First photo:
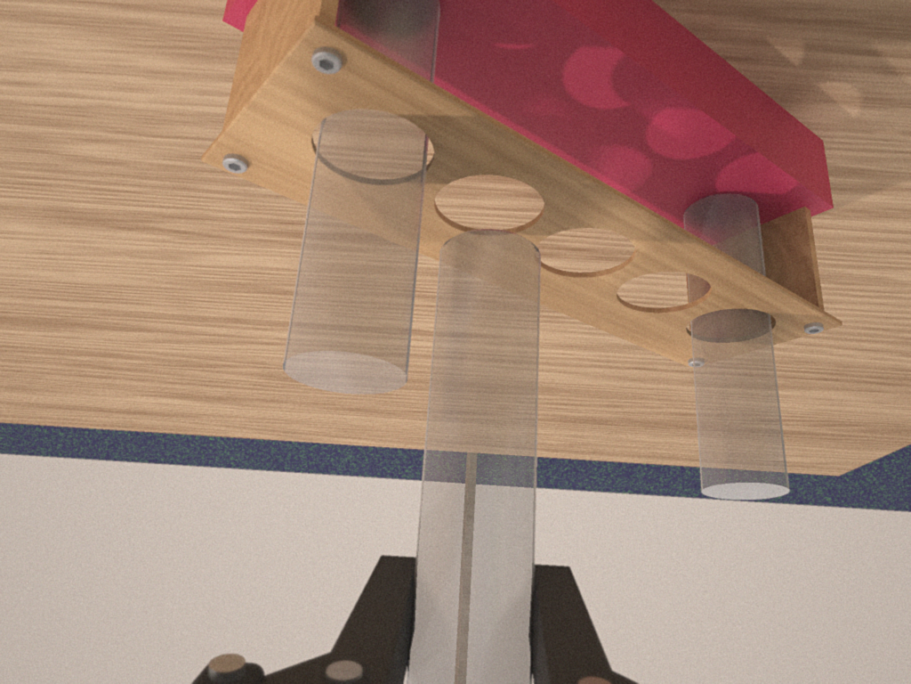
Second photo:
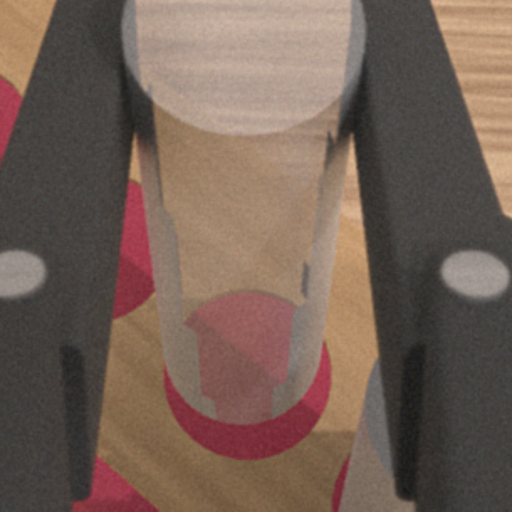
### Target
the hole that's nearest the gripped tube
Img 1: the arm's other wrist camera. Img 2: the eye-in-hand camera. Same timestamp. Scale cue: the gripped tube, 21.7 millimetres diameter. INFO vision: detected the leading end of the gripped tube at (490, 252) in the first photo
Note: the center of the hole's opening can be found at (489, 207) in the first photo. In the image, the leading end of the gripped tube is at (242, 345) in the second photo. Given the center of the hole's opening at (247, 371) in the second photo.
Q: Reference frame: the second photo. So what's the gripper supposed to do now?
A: It's lined up and straight, so slide it straight in.
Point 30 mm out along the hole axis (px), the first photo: (483, 331)
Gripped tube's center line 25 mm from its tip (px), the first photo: (485, 360)
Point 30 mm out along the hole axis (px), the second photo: (248, 297)
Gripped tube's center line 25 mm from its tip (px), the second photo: (242, 278)
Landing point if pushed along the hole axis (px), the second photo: (242, 371)
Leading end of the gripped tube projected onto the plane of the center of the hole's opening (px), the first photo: (492, 207)
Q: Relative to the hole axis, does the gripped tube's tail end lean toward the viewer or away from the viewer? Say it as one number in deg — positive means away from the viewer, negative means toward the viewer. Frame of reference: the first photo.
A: 0
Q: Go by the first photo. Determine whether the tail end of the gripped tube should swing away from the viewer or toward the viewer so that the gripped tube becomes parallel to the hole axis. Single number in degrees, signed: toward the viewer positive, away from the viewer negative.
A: 0
